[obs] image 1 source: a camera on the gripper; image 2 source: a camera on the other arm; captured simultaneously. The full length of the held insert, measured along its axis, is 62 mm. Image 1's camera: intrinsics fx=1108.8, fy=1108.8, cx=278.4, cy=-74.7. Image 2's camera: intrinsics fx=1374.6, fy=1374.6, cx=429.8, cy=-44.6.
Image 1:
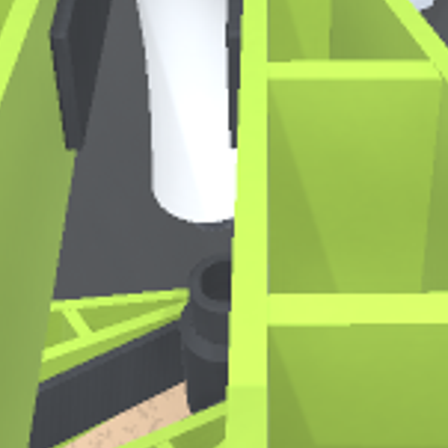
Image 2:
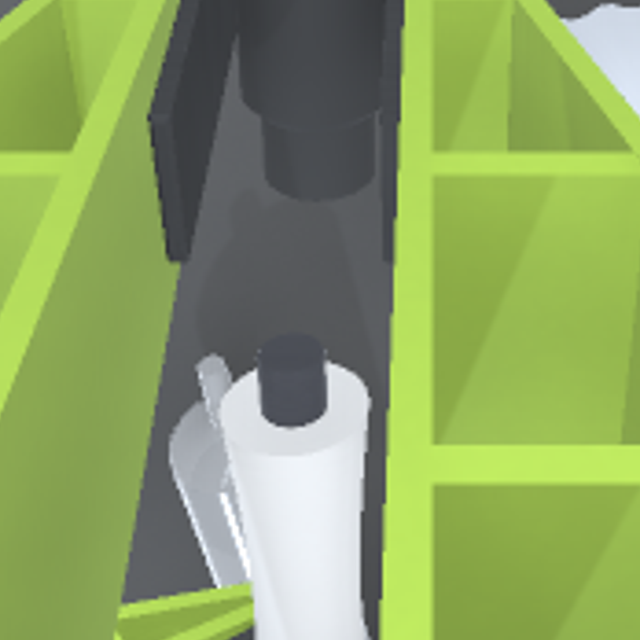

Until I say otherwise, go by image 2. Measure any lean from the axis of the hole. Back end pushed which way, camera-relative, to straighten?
Away from the camera.
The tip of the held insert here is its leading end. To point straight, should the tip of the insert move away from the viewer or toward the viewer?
toward
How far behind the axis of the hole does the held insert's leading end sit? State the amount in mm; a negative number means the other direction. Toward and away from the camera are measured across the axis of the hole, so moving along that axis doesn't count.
-2.0
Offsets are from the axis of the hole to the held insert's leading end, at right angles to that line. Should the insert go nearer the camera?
No
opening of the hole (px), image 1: [224, 279]
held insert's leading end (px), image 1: [215, 211]
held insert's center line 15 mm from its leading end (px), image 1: [202, 110]
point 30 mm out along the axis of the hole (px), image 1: [212, 92]
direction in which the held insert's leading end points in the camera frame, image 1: [0.06, 0.84, 0.54]
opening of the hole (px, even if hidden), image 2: [320, 174]
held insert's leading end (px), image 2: [290, 352]
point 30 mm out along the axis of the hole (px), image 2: [330, 468]
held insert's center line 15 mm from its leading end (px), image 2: [300, 498]
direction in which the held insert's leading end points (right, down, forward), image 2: [-0.02, -0.94, -0.34]
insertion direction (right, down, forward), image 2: [0.00, -0.93, -0.37]
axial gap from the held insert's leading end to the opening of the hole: 15.7 mm
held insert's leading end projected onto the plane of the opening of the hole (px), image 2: [283, 189]
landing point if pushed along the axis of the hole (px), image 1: [221, 304]
